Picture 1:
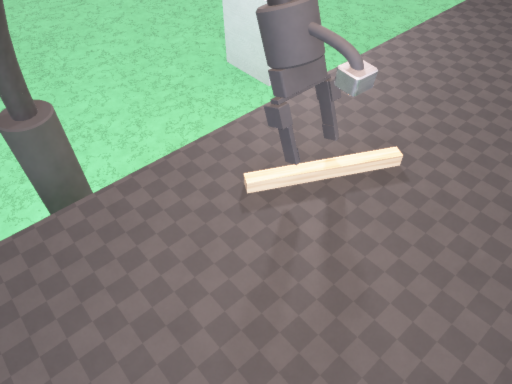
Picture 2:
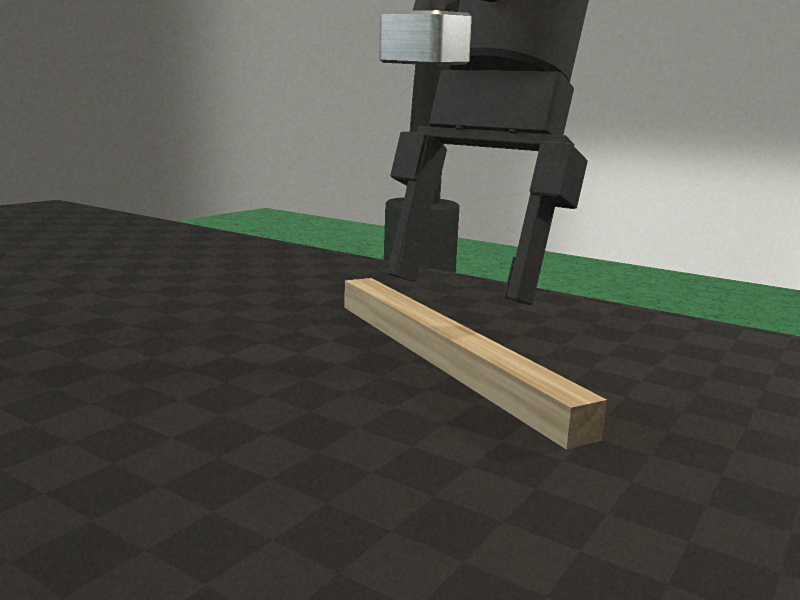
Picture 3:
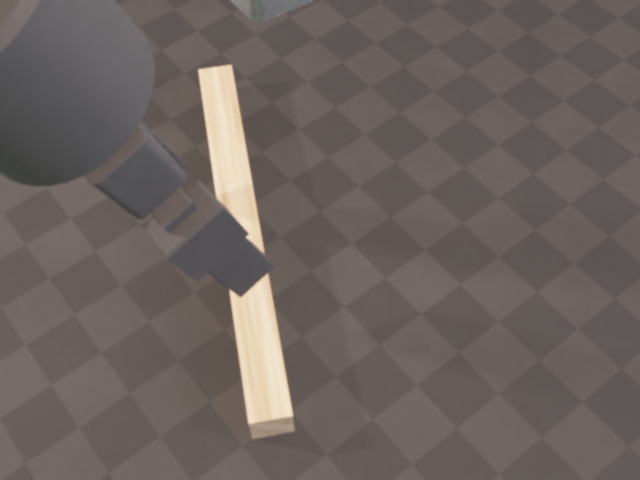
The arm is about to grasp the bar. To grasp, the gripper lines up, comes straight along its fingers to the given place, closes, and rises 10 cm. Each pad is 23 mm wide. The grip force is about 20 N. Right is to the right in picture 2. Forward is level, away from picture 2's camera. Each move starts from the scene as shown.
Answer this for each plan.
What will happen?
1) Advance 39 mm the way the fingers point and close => A finger hits the bar on the way in.
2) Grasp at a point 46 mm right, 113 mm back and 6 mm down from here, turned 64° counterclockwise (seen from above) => The fingers miss it, and close on air.
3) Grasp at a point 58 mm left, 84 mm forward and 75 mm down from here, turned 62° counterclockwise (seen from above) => A finger hits the table on the way in.
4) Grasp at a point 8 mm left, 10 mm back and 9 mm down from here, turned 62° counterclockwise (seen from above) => The fingers miss it, and close on air.
